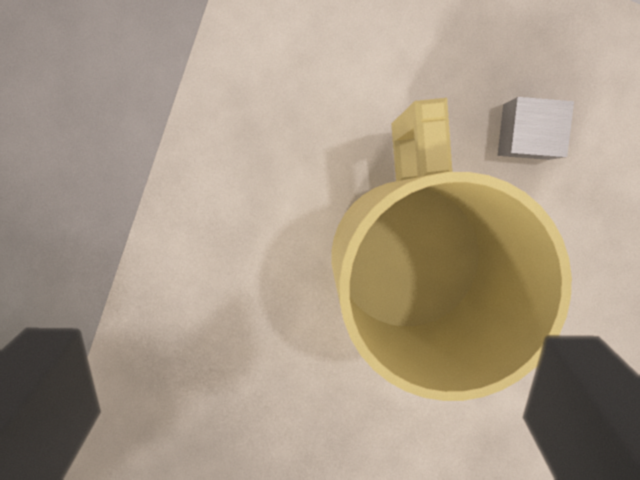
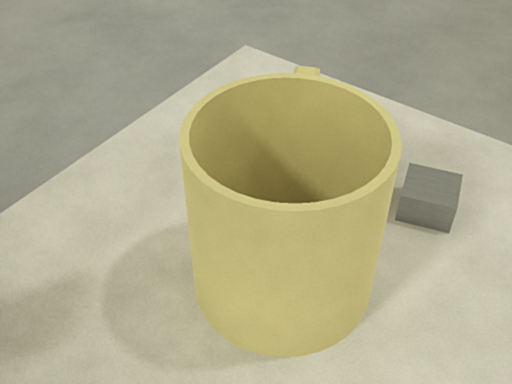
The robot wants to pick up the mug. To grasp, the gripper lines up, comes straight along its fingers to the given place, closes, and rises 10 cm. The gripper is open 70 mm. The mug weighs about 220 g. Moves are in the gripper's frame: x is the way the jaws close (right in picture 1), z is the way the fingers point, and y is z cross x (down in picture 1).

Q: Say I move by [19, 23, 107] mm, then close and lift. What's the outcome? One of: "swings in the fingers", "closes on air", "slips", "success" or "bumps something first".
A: success

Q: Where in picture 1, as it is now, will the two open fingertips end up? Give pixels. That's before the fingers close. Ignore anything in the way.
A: [275, 230] and [454, 233]

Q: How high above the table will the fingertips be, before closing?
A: 68 mm
